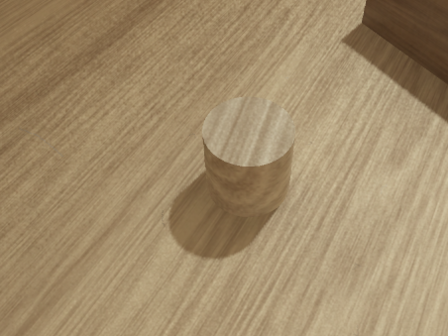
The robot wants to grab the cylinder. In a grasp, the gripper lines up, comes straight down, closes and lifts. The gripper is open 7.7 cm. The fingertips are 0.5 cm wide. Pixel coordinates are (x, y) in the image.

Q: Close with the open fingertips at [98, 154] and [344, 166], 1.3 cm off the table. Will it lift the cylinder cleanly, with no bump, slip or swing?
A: Yes
